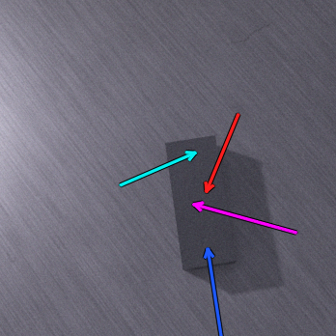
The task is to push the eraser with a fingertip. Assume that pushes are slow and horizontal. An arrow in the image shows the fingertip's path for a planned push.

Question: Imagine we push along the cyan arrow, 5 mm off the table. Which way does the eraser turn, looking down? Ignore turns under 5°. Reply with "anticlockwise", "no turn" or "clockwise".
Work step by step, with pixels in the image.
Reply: The push goes from (120, 185) to (195, 152).
In the image, it goes mostly right.
The center of mass is at (200, 203).
The push's line passes above the center of mass.
Pushing right, above the center of mass, turns it clockwise.
Answer: clockwise
